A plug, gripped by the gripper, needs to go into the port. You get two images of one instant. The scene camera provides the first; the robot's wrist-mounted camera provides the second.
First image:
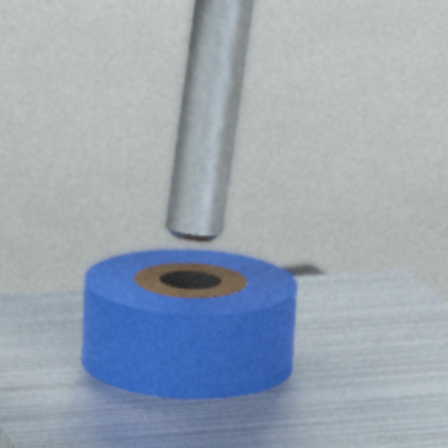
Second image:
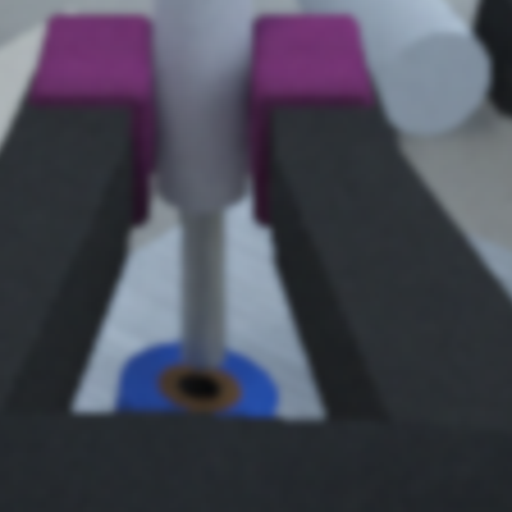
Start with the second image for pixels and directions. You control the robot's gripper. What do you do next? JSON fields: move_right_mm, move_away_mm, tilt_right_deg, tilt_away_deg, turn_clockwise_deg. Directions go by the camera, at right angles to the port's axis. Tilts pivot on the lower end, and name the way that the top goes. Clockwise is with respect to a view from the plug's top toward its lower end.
{"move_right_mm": 0.1, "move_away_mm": 0.0, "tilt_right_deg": 9, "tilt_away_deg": 1, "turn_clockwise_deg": 0}
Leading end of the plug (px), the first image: x=192, y=238
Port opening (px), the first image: x=190, y=280
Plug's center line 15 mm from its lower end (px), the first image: x=222, y=16
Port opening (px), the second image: x=199, y=387
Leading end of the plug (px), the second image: x=203, y=361
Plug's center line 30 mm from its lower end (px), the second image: x=202, y=61
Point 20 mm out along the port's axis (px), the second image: x=234, y=199
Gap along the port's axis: 3.0 mm
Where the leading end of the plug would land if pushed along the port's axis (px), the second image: x=198, y=387
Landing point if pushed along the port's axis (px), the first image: x=190, y=280
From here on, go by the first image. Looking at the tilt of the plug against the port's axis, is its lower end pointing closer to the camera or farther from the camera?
Closer
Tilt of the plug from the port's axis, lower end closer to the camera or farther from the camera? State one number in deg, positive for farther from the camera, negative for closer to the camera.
-7.3
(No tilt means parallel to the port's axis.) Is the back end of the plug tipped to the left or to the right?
right
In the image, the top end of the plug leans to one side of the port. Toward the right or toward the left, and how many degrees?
Toward the right, 5.0°
